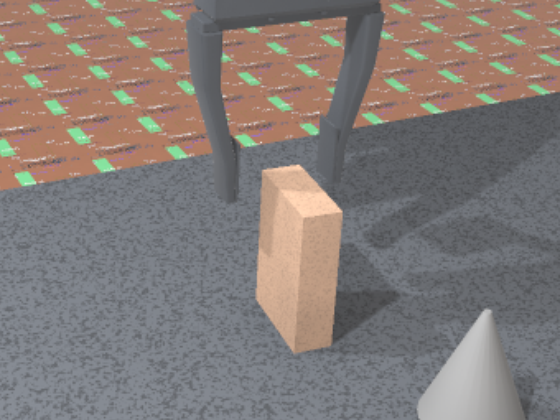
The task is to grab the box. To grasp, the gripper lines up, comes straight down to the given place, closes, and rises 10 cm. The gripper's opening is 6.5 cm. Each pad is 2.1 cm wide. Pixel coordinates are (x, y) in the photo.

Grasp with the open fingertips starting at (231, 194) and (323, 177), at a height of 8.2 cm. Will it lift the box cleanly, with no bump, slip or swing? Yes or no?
Yes
